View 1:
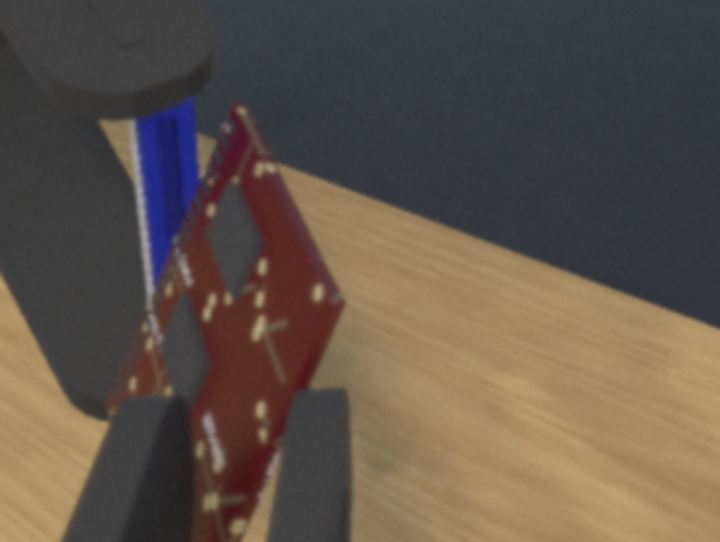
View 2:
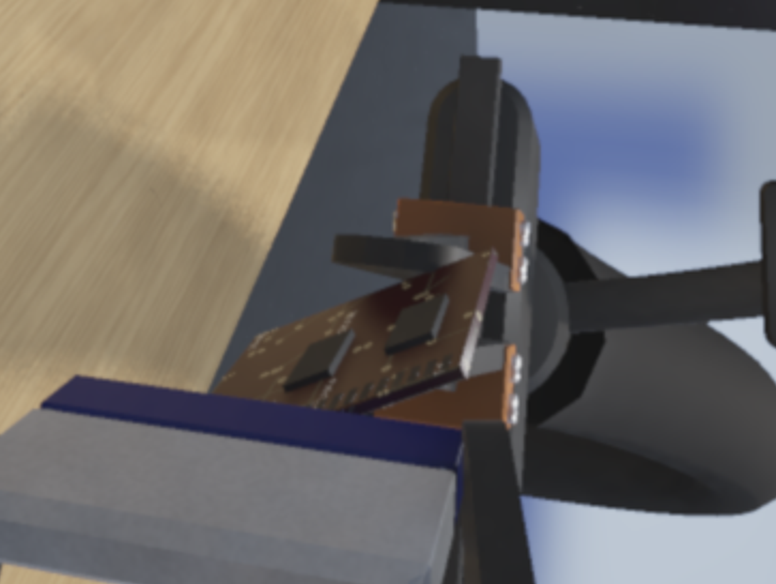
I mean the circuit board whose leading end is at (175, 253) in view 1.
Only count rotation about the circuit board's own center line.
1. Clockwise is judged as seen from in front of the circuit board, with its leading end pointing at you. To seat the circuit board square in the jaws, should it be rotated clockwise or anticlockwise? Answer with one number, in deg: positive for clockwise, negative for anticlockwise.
26.5
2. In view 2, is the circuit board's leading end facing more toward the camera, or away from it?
Toward
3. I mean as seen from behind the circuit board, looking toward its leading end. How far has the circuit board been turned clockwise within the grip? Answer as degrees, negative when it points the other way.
26.5
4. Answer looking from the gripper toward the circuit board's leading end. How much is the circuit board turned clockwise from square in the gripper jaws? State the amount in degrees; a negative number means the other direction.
26.5
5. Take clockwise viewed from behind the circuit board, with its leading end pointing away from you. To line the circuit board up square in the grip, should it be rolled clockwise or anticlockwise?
Anticlockwise
